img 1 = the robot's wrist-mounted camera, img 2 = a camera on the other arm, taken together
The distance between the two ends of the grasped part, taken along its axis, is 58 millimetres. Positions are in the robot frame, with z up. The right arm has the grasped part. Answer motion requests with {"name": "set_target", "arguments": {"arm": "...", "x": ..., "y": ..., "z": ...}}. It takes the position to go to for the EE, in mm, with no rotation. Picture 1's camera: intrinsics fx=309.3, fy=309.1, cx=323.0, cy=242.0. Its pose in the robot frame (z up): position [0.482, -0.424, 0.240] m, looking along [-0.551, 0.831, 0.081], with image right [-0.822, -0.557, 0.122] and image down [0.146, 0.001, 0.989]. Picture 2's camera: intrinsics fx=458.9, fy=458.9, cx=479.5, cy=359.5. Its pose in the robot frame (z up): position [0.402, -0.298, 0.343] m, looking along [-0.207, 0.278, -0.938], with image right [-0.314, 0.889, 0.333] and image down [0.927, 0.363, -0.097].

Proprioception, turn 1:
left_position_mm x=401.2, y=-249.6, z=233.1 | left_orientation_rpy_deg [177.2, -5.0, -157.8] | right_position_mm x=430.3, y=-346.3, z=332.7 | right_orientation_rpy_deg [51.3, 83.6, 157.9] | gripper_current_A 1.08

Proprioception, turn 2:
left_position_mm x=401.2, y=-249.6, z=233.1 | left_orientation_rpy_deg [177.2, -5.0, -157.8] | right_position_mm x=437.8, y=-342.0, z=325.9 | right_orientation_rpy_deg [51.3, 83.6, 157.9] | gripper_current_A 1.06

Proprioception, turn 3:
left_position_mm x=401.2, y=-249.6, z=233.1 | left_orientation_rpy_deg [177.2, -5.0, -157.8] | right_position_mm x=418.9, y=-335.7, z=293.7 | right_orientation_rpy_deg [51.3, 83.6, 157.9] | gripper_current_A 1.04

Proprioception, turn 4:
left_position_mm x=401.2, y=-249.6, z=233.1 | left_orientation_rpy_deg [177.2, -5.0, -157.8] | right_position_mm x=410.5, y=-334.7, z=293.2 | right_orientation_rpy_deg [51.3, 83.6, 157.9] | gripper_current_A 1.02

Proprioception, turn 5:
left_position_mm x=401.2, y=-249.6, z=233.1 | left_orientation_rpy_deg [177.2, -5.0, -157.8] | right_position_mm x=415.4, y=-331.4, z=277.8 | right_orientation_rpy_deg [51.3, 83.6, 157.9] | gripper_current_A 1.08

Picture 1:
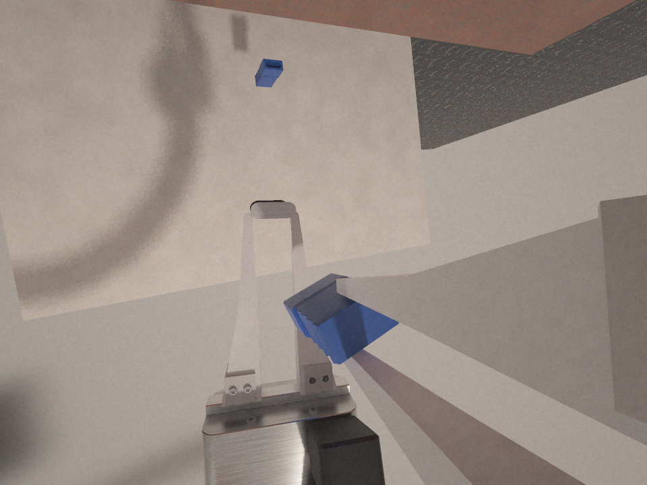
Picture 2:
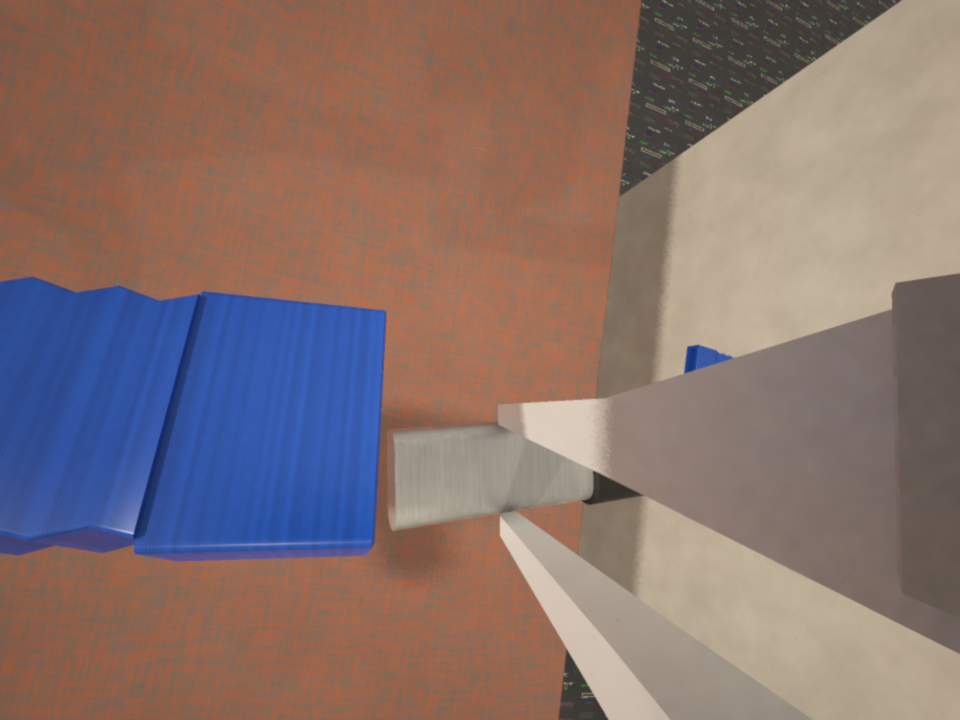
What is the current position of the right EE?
x=415.4, y=-331.4, z=277.8
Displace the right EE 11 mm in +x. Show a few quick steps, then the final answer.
Now at x=415.4, y=-331.4, z=277.8
Move by x=11.0, y=0.0, z=0.0
x: 415.4 + 11.0 = 426.4
y: -331.4 + 0.0 = -331.4
z: 277.8 + 0.0 = 277.8
Final answer: {"name": "set_target", "arguments": {"arm": "right", "x": 426.4, "y": -331.4, "z": 277.8}}
